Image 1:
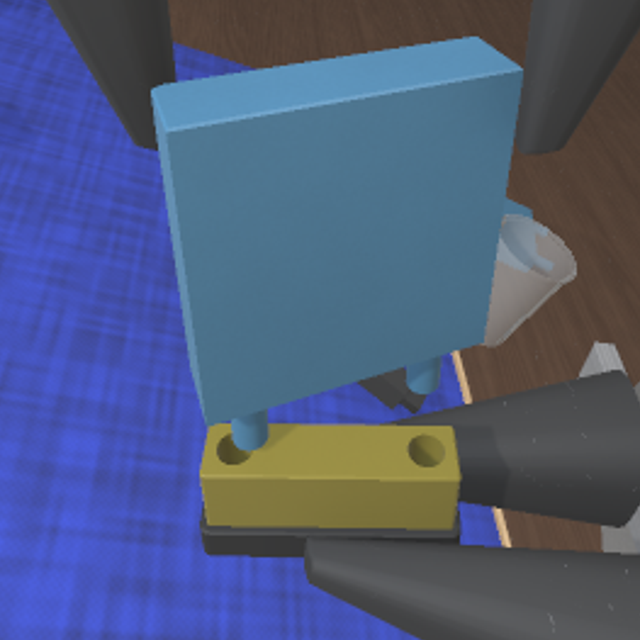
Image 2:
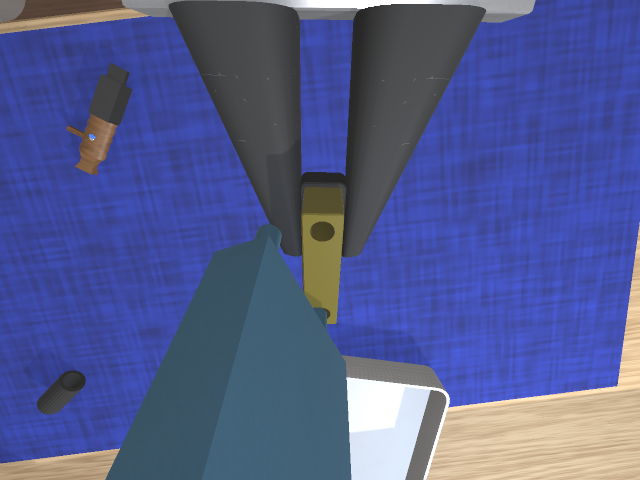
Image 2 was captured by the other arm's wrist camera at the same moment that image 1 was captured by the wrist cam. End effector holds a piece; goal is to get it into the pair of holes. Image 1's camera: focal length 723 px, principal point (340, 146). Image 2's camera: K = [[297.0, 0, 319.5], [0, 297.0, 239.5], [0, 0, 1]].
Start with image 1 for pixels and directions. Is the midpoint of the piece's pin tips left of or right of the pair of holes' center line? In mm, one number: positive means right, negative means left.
1.8
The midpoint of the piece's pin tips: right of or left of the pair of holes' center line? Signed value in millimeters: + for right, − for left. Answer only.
1.8
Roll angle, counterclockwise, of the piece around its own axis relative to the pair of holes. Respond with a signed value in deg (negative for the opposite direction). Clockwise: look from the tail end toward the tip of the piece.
22
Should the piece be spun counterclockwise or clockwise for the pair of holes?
Clockwise
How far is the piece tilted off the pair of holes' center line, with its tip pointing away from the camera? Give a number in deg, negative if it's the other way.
-1
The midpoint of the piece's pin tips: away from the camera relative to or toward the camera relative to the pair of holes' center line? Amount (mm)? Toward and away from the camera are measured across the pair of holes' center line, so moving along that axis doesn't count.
7.9 mm away
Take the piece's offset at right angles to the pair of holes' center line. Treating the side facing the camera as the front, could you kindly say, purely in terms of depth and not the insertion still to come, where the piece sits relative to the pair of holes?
Behind it
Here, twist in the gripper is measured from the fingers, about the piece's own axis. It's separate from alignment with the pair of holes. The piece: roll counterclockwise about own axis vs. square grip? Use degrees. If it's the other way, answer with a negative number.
22
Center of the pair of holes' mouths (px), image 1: (330, 449)
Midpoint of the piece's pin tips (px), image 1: (340, 408)
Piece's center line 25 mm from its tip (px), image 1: (340, 316)
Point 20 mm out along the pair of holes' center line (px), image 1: (330, 377)
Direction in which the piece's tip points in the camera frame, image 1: [0.00, 0.86, 0.51]
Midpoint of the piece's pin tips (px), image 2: (296, 277)
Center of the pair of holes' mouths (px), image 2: (321, 277)
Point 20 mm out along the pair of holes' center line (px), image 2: (320, 330)
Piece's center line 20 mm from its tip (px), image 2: (289, 331)
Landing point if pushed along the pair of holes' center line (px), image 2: (296, 273)
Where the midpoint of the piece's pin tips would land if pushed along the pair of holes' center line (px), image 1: (339, 414)
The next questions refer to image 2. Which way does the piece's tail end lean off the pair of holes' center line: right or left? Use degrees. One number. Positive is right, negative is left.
-1
